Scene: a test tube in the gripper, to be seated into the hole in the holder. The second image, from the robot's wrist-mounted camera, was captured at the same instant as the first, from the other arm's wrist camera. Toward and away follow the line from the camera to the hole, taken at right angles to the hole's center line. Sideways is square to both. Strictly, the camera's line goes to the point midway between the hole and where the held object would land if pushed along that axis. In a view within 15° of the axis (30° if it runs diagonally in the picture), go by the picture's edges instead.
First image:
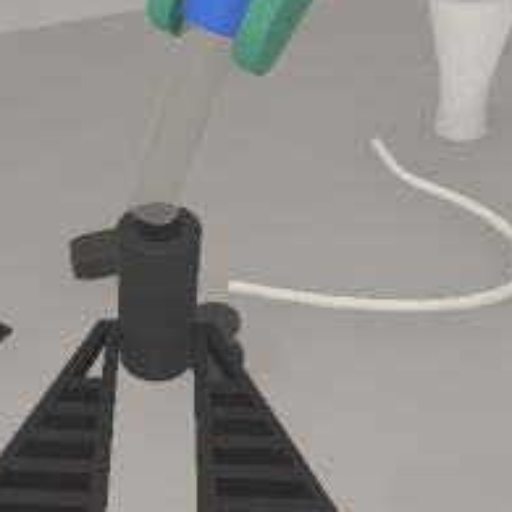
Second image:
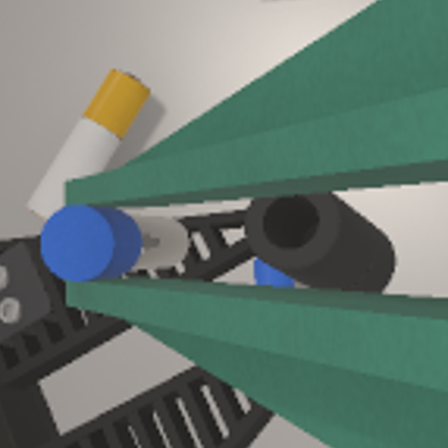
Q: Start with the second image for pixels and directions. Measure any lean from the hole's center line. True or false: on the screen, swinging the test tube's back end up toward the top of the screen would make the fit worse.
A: False

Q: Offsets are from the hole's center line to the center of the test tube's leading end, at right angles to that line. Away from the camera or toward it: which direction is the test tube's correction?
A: Toward the camera.

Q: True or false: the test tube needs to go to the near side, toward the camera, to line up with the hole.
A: True

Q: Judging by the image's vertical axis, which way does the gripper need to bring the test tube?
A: Up

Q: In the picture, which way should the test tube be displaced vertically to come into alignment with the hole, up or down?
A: Up

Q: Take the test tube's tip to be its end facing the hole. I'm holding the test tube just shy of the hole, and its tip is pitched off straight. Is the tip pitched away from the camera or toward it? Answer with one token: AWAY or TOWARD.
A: AWAY

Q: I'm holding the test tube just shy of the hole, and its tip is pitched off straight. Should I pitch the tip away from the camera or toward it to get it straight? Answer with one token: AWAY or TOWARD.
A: TOWARD
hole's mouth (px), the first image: (159, 225)
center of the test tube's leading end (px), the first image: (150, 209)
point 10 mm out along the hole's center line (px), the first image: (160, 181)
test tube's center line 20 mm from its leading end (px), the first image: (189, 97)
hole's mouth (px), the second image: (290, 221)
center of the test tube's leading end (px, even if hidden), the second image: (165, 242)
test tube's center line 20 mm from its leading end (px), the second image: (130, 242)
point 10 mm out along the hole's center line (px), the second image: (269, 207)
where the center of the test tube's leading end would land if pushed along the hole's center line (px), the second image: (202, 261)
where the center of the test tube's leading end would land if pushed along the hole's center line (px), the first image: (149, 283)

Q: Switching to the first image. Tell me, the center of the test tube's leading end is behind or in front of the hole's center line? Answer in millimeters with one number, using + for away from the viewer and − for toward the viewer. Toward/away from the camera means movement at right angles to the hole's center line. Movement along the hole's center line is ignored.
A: -16.0

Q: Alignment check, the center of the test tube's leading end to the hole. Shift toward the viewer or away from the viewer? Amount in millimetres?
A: away, 16.0 mm
